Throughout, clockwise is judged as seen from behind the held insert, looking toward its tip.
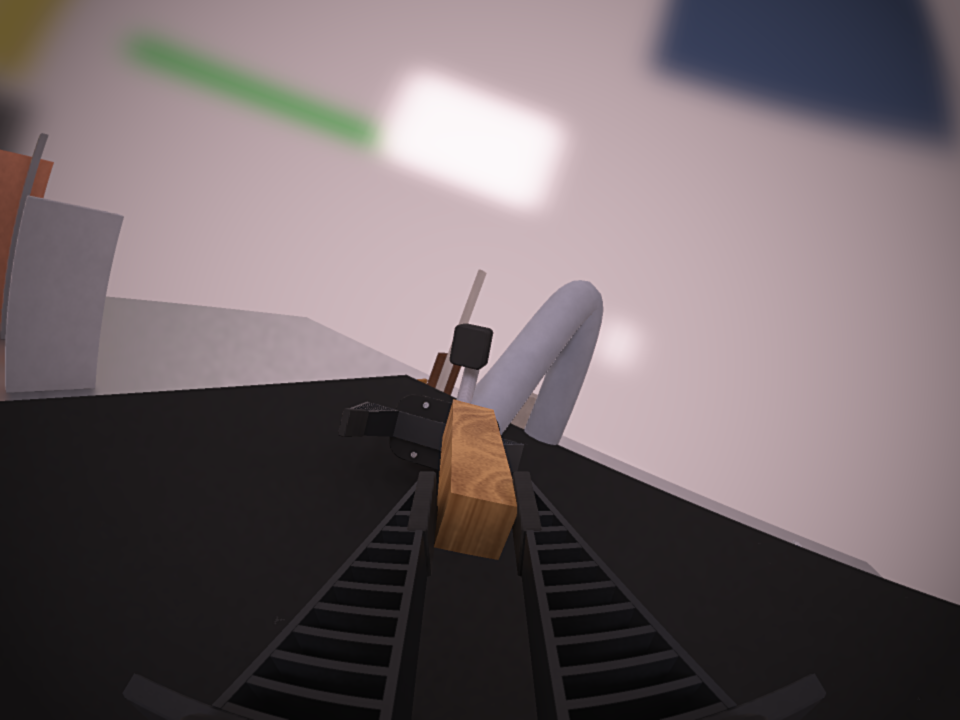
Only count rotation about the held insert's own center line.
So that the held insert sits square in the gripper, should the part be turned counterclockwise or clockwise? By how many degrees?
counterclockwise, 16°
